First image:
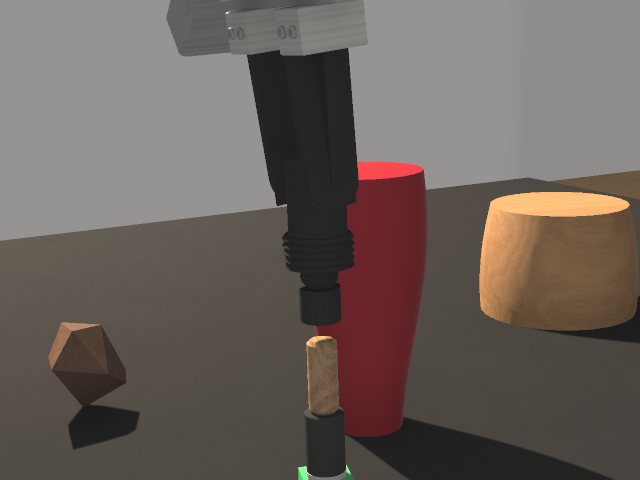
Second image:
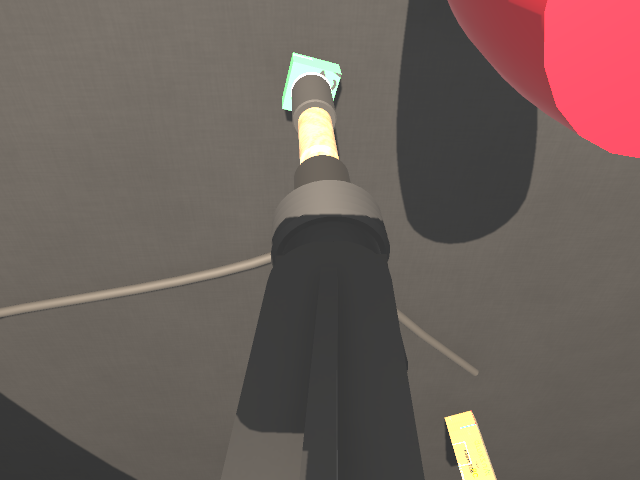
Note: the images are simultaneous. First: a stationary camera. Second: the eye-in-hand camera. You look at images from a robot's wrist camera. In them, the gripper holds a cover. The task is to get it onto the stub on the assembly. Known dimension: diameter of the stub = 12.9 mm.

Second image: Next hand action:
It's lined up and straight, so guide it straight on.
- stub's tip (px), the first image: (321, 339)
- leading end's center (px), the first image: (320, 319)
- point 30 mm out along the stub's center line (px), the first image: (319, 270)
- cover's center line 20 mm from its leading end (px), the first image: (319, 273)
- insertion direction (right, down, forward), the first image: [0.03, 0.98, 0.22]
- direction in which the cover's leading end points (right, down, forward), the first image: [0.03, 0.98, 0.22]
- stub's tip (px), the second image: (319, 164)
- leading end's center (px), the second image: (321, 179)
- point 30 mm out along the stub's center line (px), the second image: (326, 221)
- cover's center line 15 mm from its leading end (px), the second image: (324, 207)
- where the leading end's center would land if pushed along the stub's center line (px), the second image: (319, 164)
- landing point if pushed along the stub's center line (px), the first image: (321, 339)
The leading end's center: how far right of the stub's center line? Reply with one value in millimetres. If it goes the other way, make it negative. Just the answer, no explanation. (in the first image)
0.0
